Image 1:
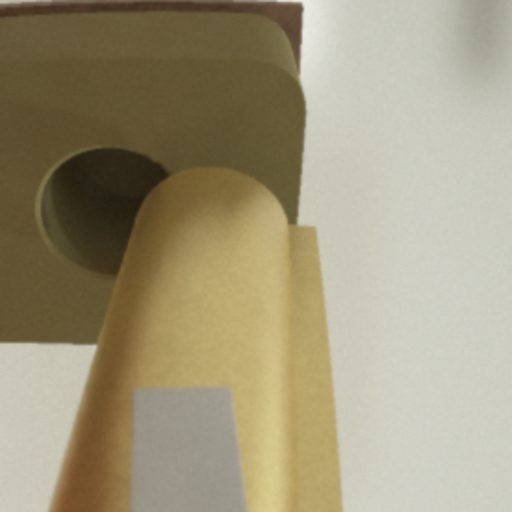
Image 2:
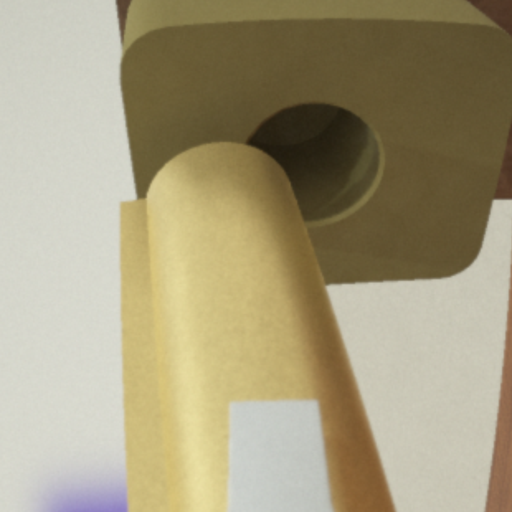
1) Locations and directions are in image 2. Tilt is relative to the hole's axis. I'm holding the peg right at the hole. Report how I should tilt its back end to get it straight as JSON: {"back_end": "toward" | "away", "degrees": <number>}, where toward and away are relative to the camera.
{"back_end": "toward", "degrees": 2}
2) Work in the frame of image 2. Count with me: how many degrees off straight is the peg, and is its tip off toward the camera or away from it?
2 degrees, toward the camera.
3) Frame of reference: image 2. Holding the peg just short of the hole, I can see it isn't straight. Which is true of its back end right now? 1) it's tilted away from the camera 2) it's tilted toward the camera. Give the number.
1
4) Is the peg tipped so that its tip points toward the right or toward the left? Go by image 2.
Its tip points toward the left.
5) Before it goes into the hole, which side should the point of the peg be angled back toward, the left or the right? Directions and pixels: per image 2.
It should be angled back toward the right.
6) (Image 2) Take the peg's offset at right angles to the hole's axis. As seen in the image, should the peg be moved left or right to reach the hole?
Right
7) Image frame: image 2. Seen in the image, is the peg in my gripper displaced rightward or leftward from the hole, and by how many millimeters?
Leftward, 23.1 mm
